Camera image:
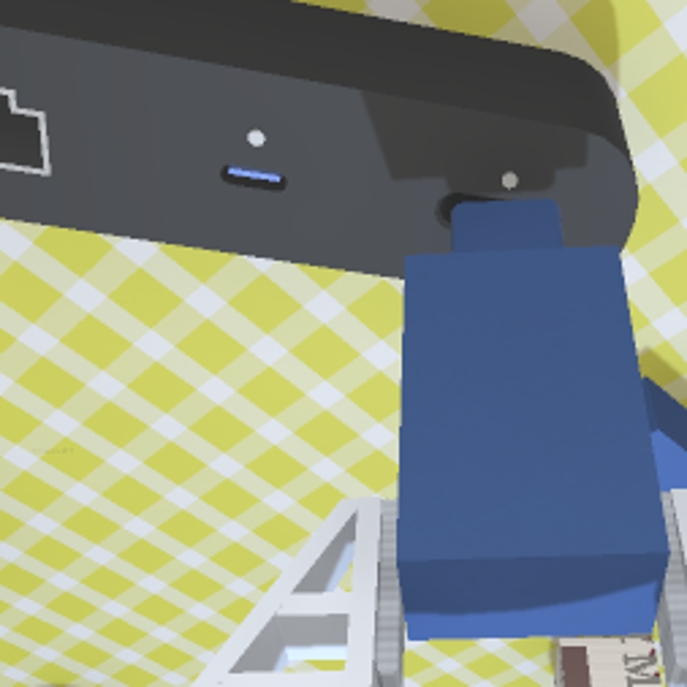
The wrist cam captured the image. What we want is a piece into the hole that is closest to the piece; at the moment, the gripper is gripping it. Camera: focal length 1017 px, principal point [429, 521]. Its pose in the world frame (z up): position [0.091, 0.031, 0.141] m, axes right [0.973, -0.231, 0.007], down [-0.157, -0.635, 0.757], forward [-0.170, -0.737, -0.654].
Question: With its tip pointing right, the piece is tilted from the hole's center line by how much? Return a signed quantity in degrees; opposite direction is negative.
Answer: +1

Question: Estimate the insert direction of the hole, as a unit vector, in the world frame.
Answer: [0.00, 0.00, -1.00]

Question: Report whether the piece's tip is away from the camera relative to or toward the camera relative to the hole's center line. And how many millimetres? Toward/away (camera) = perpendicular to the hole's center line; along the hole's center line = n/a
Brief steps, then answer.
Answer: Tip at [505, 209], hole at [498, 218]
Gap along the axis ≈ 3.1 mm
Pushed straight in, it lands at [503, 196]
Its miss has a component of 21.2 px toward the camera
Scale that way ≈ 6.62 px/mm
Offset = 21.2 / 6.62 = 3.2 mm
Final answer: toward, 3.2 mm

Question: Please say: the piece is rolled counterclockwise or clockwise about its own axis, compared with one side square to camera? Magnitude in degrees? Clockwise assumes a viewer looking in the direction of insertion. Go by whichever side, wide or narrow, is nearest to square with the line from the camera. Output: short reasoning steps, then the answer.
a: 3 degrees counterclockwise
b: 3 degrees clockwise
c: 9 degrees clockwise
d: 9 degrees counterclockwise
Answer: Across its tip, its midline runs from [454, 211] to [555, 206]
Square to the camera, that would run from [454, 214] to [555, 204]
So it's rolled about 3° clockwise
Final answer: b

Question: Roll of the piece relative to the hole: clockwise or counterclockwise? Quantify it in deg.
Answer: counterclockwise, 14 degrees

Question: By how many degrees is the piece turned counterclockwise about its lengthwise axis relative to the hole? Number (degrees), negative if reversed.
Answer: +14

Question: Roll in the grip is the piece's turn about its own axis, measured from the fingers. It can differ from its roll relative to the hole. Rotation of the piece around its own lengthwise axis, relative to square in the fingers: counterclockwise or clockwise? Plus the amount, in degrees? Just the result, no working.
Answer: counterclockwise, 1 degree

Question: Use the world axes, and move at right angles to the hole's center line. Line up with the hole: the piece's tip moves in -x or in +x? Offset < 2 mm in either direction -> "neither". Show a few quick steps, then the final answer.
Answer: Move right ≈ -0.9 mm, along [1.00, -0.09, 0.00]
Move away from the camera ≈ 3.2 mm, along [-0.09, -1.00, 0.00]
x: -0.9 × 1.0 + 3.2 × -0.09 = -1.2 mm
Final answer: neither

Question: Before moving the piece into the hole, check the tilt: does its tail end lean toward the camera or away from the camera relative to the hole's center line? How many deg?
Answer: away, 4 degrees

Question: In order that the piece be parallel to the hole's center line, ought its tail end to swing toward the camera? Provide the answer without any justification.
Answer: yes

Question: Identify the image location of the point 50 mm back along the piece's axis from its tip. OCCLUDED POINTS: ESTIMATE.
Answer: [525, 515]

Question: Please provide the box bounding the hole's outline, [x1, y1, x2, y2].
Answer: [440, 196, 557, 239]

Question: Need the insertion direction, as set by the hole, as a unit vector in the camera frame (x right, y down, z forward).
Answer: [-0.01, -0.76, 0.65]

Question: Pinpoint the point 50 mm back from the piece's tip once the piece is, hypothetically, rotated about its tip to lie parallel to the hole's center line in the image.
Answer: [533, 493]
